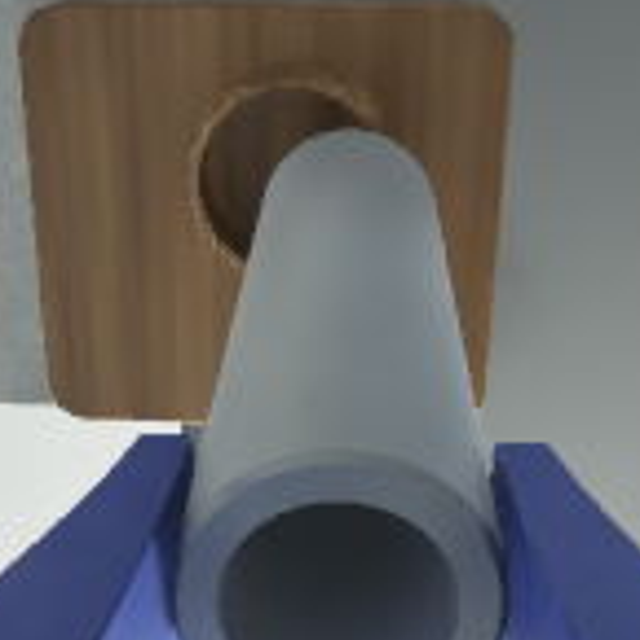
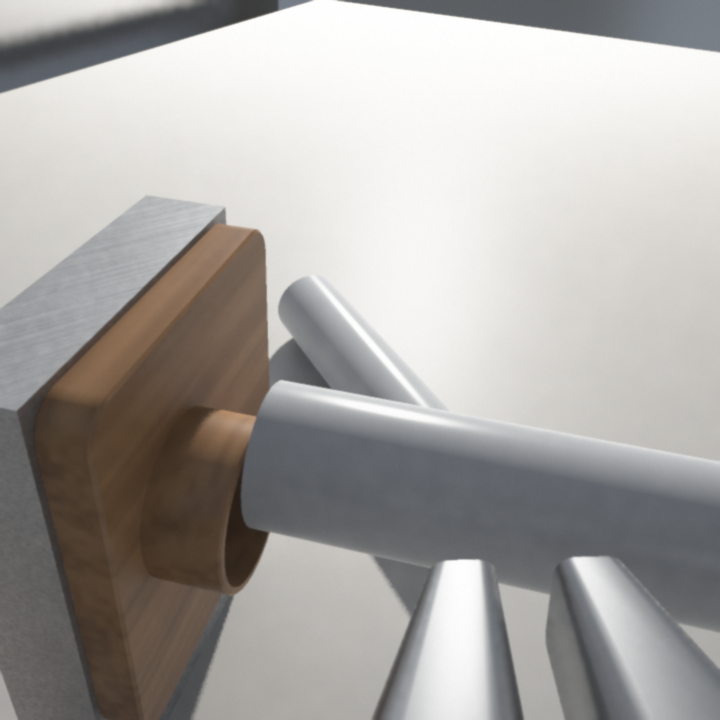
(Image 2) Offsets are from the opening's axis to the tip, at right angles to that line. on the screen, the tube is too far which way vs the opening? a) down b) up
b
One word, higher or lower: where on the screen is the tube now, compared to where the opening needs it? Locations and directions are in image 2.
higher
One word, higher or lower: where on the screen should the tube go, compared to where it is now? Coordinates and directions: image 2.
lower
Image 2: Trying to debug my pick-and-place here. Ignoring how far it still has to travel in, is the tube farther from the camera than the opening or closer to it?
Closer
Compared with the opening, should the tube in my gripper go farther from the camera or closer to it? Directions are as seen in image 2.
It should go farther from the camera.
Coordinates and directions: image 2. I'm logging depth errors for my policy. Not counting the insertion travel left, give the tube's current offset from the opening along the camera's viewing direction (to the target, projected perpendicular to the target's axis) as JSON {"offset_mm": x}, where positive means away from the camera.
{"offset_mm": -3}
